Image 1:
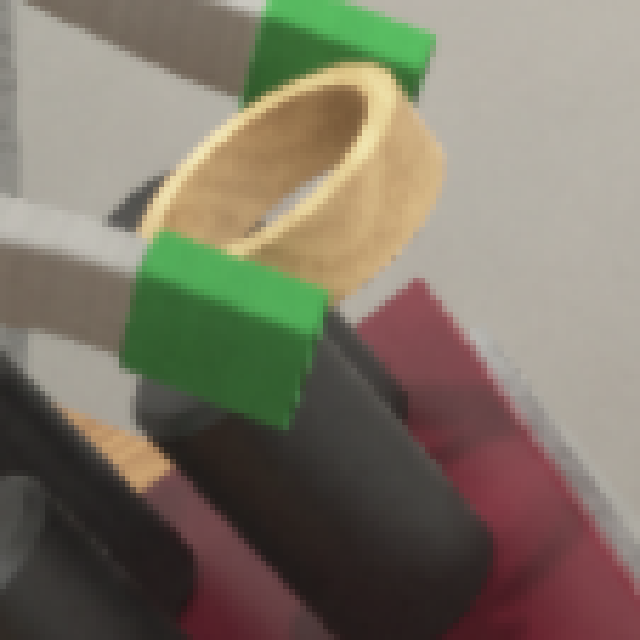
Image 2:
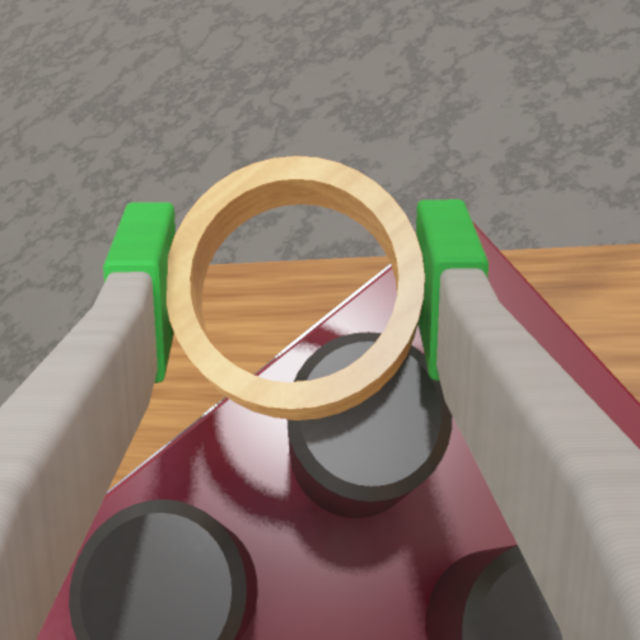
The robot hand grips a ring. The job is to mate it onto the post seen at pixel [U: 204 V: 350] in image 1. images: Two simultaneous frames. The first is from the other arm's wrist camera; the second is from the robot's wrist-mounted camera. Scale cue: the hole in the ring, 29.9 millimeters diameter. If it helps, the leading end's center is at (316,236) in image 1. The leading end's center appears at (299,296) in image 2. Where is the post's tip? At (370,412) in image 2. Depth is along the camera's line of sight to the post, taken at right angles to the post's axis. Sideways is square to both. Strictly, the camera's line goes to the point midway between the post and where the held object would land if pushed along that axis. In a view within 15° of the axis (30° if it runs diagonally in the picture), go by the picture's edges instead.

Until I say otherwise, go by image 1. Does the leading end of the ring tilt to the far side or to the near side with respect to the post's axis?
Near side

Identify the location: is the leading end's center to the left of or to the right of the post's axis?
Right

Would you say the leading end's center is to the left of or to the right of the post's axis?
Right

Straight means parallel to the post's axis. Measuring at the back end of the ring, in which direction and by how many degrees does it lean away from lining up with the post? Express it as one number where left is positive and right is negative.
-3°

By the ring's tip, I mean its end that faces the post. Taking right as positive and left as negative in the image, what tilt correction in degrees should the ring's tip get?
3°
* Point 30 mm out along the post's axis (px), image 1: (54,182)
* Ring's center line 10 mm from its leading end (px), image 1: (270,176)
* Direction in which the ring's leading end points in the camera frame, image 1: [0.55, 0.71, 0.44]
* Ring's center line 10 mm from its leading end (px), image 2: (294,279)
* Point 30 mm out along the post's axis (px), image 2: (385,375)
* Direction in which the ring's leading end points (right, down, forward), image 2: [0.06, 0.38, 0.92]
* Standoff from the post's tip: 4.1 mm
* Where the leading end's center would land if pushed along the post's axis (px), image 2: (299,303)
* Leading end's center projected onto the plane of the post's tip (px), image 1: (335,259)

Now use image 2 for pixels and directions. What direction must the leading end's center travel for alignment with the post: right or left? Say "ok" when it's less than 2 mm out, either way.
Right

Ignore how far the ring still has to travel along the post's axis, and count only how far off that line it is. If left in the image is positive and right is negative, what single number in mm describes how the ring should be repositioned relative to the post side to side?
-10.7 mm

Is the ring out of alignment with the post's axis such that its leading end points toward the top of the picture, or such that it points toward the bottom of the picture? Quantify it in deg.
0 degrees
